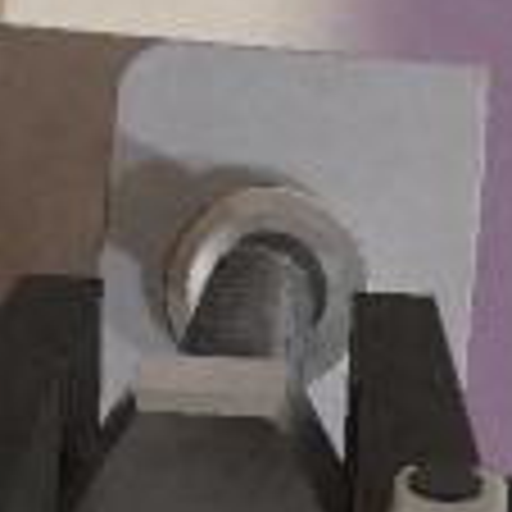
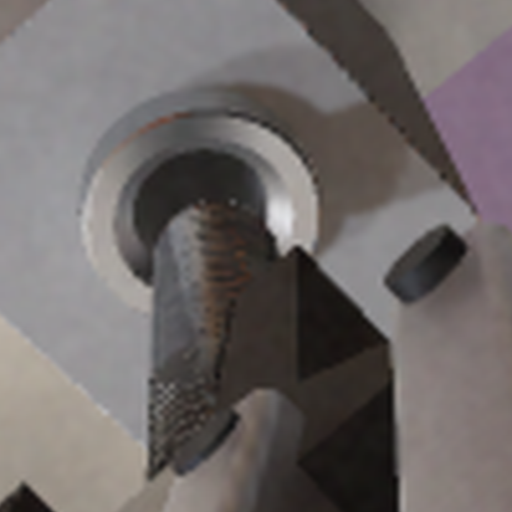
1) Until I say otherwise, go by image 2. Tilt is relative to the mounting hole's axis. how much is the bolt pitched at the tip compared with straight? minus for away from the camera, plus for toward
-8°

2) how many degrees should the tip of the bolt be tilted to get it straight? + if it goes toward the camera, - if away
+8°

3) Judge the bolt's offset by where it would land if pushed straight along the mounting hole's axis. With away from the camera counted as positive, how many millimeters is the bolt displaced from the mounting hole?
-0.8 mm

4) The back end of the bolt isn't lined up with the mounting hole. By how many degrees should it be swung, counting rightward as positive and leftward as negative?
+4°

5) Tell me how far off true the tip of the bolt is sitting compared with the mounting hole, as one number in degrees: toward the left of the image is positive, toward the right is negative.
-4°
